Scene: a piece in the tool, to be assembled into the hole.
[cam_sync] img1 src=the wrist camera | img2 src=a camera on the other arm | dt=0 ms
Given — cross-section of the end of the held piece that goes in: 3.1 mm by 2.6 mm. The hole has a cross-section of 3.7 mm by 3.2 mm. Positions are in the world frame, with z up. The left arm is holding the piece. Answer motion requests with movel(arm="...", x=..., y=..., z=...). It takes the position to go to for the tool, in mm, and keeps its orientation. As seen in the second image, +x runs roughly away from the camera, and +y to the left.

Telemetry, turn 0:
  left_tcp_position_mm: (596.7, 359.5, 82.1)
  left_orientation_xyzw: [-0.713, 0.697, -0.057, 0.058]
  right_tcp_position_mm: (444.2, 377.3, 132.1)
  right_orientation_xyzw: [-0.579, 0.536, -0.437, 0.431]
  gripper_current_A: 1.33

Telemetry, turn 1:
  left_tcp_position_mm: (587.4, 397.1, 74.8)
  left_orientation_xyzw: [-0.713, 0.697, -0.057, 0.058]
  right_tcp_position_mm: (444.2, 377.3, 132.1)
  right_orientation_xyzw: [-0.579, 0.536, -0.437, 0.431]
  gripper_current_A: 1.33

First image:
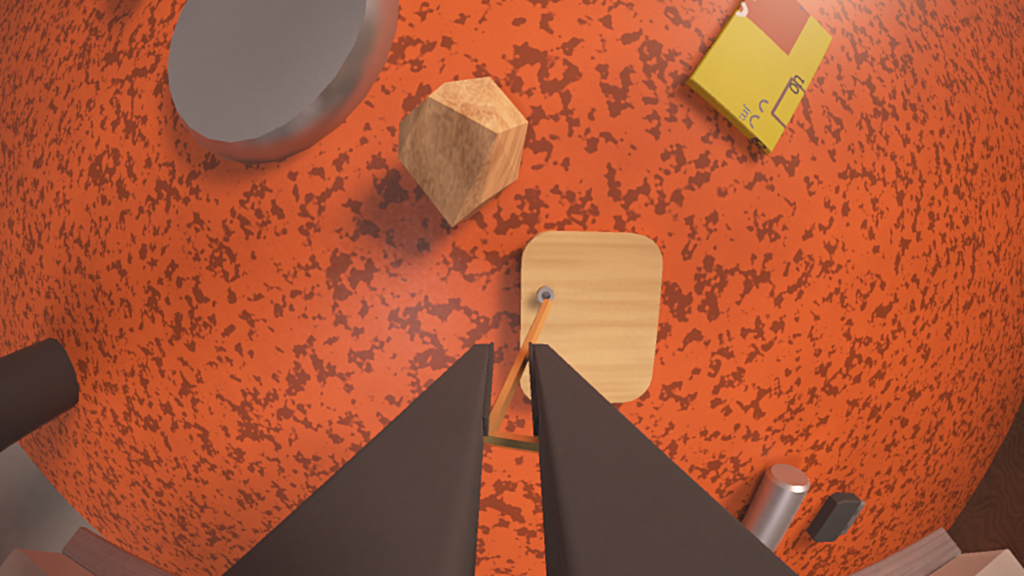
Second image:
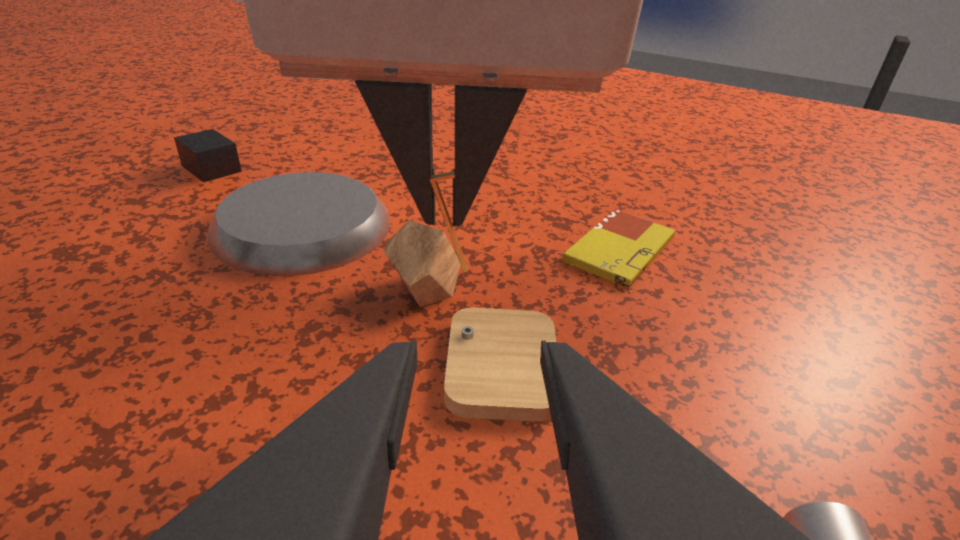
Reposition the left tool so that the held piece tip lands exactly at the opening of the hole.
movel(arm="left", x=582.2, y=394.7, z=41.0)
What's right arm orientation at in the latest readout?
[-0.579, 0.536, -0.437, 0.431]
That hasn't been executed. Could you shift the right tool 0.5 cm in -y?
movel(arm="right", x=444.2, y=372.3, z=132.1)
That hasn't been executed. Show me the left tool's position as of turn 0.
(596.7, 359.5, 82.1)
